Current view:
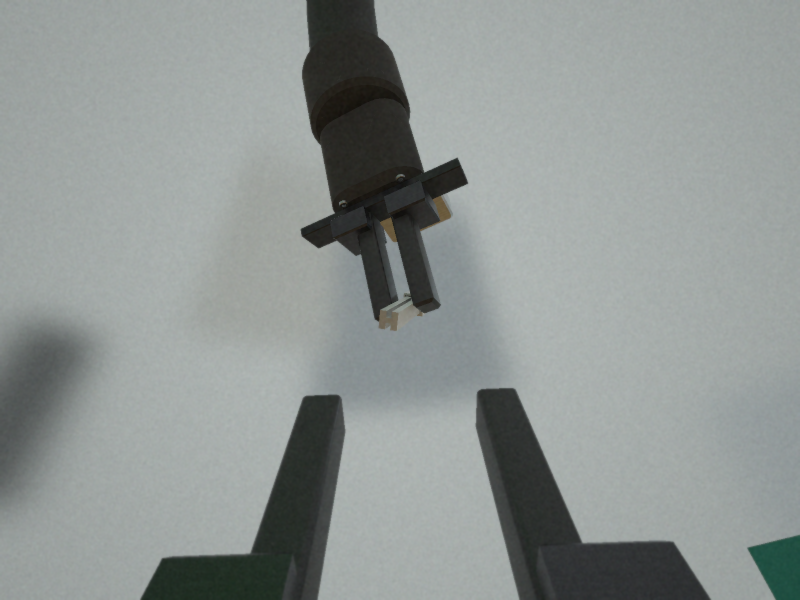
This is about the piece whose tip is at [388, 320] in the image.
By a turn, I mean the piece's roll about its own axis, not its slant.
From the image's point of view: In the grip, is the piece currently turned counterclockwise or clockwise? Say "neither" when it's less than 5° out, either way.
Clockwise

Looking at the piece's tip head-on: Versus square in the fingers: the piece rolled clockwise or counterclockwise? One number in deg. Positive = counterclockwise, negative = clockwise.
-28

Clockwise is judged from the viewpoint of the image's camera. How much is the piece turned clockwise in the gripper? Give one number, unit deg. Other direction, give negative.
28

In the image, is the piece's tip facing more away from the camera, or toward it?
Toward
